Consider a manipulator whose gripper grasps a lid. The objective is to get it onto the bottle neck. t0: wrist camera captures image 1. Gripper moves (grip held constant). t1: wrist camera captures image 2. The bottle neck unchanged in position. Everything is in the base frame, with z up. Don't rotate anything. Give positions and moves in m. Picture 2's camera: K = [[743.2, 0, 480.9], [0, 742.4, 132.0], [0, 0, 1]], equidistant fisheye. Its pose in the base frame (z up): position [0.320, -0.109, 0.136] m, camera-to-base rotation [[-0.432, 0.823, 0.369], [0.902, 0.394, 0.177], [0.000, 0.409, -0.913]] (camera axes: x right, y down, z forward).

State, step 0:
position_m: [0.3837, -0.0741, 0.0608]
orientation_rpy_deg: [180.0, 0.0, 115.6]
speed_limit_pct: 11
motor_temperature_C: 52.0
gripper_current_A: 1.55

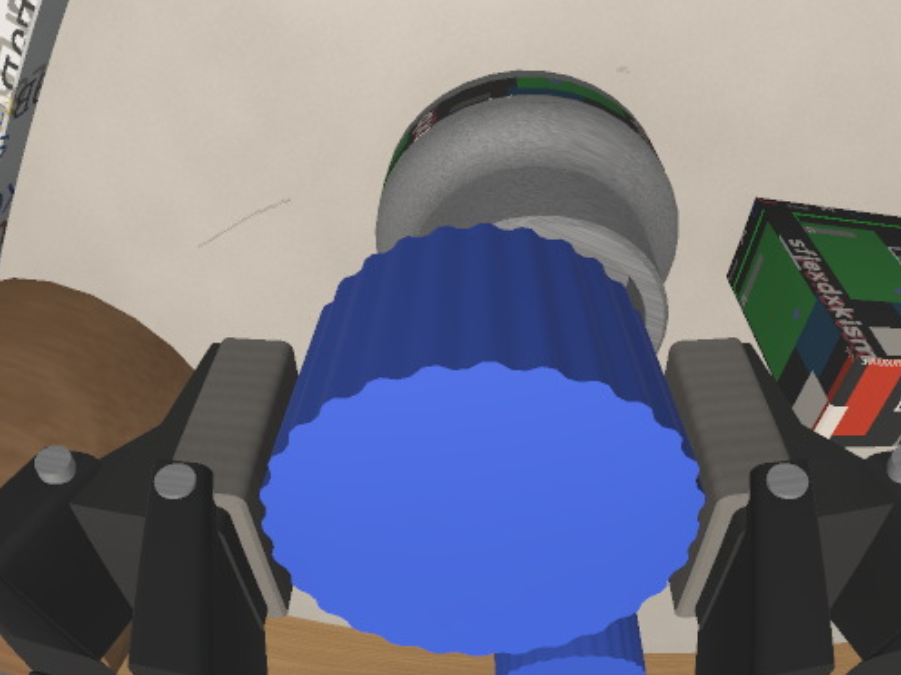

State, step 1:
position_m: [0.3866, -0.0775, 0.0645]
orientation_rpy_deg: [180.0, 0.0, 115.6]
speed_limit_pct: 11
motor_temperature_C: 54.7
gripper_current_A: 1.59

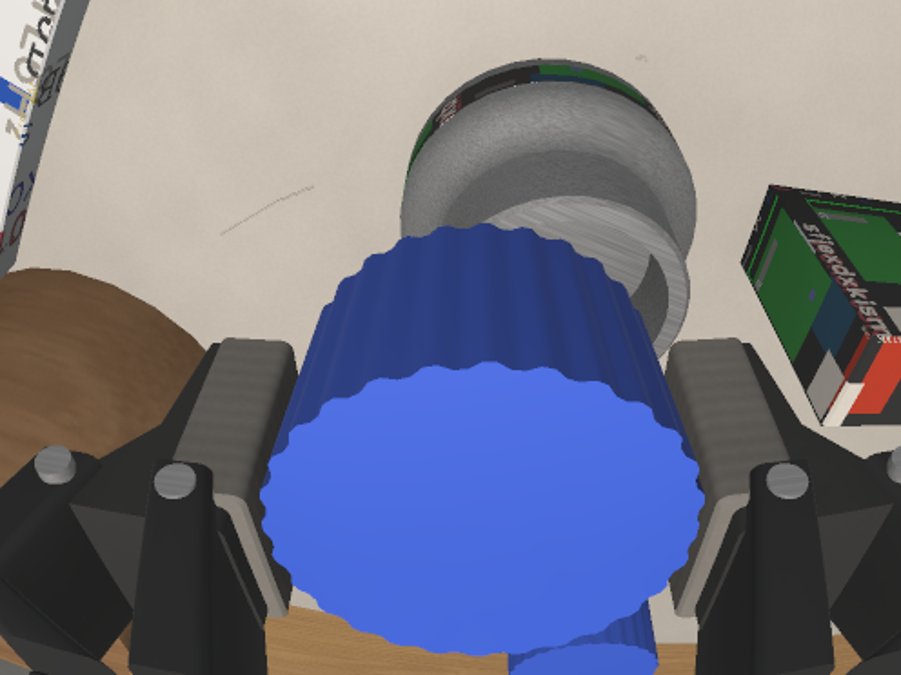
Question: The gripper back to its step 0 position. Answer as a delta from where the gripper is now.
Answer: [-0.0029, 0.0034, -0.0037]
